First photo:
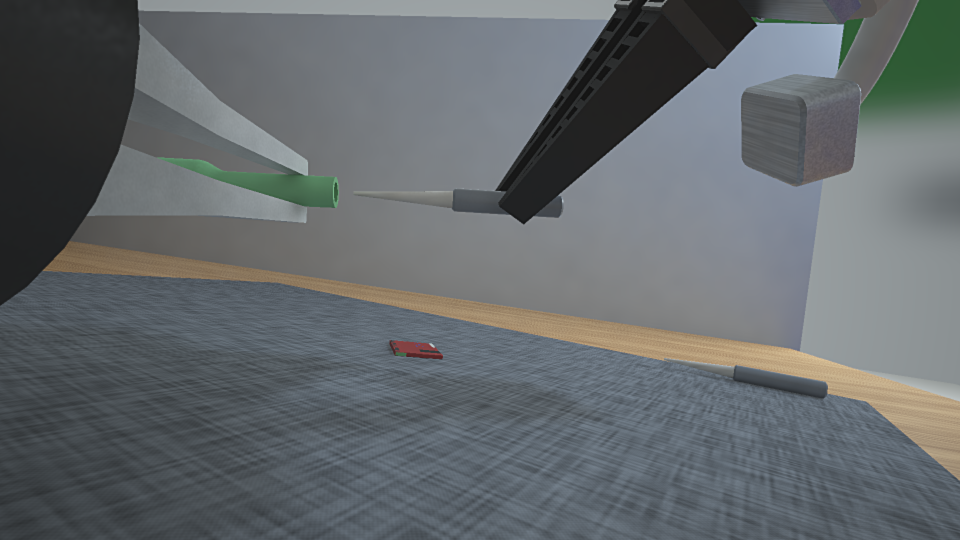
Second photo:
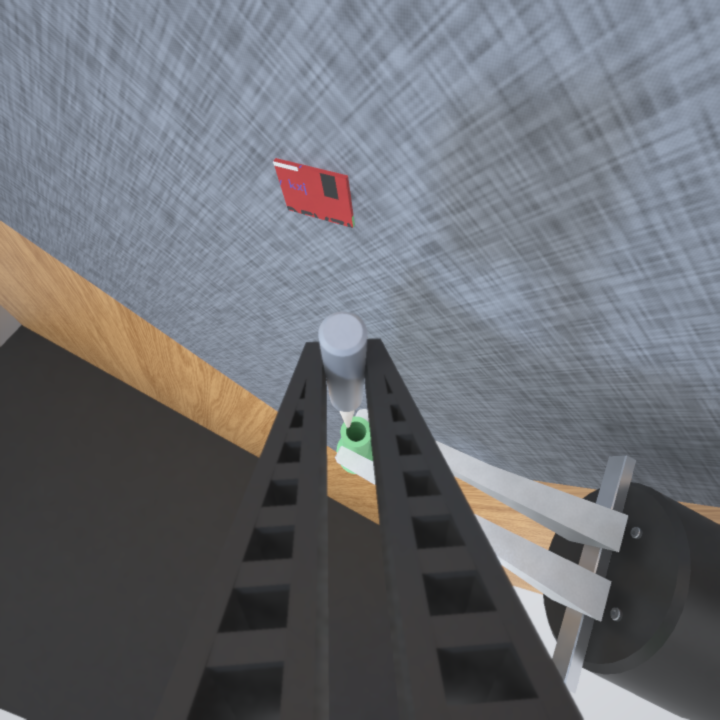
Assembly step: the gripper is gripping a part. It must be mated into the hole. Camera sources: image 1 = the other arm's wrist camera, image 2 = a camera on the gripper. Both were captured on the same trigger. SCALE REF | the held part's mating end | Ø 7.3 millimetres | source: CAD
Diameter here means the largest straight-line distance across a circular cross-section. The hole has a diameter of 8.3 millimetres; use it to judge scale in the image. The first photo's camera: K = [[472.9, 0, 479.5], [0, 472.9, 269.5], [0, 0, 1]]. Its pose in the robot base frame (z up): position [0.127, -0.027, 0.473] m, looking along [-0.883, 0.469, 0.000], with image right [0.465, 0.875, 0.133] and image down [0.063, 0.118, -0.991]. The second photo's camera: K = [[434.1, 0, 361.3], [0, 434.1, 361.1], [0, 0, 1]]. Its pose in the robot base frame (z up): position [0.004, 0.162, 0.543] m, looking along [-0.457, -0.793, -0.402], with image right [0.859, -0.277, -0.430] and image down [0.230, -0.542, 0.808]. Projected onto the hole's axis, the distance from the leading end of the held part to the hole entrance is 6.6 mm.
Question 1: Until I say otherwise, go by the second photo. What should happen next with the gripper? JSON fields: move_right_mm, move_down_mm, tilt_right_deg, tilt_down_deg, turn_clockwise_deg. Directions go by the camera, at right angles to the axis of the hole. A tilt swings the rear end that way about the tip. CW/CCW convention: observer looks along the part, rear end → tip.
{"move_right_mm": 3.1, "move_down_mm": 1.0, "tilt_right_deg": 0, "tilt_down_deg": 1, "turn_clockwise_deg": 0}
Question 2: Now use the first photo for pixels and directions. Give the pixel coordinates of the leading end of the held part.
[353, 193]
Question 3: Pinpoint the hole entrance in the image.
[335, 192]
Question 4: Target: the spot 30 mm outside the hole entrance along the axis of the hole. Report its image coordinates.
[410, 196]
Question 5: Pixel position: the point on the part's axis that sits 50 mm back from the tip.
[473, 201]
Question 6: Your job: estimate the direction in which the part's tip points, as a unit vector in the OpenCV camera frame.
[-0.99, -0.05, -0.11]
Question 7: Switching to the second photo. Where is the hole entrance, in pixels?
[356, 431]
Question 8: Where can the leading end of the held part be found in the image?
[348, 425]
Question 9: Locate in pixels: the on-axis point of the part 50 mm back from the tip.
[345, 388]
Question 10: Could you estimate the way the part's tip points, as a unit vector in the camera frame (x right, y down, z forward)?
[-0.02, 0.35, 0.94]
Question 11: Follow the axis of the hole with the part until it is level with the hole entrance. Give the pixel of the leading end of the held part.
[348, 428]
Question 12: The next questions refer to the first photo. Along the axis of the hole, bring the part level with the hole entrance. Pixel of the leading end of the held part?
[337, 192]
